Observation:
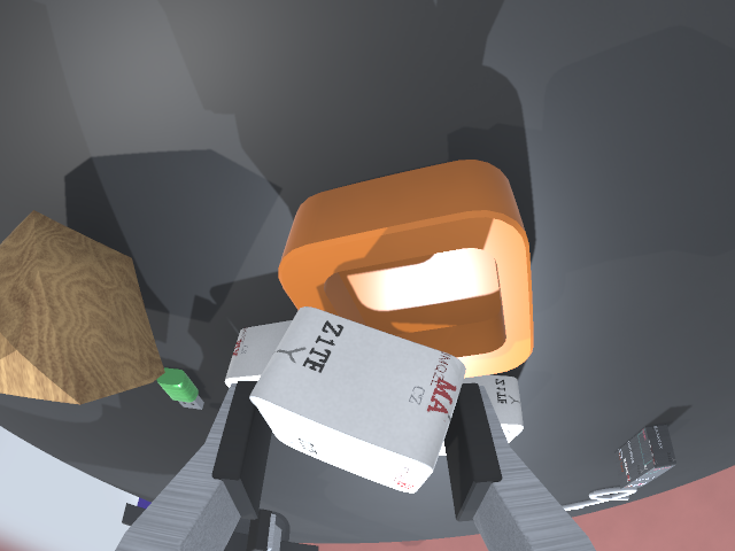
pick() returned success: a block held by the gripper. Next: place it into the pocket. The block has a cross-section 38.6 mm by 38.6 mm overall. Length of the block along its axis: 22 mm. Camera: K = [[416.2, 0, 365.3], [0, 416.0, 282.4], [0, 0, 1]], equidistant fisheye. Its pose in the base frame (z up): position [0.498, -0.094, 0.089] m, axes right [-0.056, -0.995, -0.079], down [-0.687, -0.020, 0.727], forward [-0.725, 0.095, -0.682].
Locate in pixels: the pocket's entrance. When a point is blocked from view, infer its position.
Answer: (422, 317)
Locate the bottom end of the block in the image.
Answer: (377, 370)
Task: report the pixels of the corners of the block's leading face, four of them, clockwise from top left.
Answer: (295, 300), (471, 360), (440, 420), (313, 374)
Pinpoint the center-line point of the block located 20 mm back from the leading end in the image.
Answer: (345, 444)
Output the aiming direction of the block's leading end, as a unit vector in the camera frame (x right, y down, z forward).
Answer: [0.37, -0.74, 0.56]
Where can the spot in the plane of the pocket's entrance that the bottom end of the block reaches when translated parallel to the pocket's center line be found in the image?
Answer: (380, 323)
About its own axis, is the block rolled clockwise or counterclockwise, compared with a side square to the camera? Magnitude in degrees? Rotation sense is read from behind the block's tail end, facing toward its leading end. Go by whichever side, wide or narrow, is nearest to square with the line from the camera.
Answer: Counterclockwise, 8 deg
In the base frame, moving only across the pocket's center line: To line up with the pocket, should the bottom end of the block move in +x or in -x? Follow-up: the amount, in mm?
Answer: +x, 2.9 mm
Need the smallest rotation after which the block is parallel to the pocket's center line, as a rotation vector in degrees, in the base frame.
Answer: [18, 5, 0]
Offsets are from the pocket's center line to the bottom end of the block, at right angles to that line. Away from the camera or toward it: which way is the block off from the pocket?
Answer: away
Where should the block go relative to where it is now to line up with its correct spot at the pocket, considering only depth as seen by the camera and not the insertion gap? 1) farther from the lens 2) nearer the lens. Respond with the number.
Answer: 2
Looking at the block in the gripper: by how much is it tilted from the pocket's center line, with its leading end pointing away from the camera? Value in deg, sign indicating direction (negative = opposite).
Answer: -5
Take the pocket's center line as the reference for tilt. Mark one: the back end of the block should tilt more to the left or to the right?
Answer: right
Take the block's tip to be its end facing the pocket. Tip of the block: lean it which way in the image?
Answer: Left
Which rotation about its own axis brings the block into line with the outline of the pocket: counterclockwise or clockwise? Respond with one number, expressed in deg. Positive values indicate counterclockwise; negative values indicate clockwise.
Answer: 21
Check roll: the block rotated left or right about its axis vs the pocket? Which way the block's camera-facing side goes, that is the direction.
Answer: Right
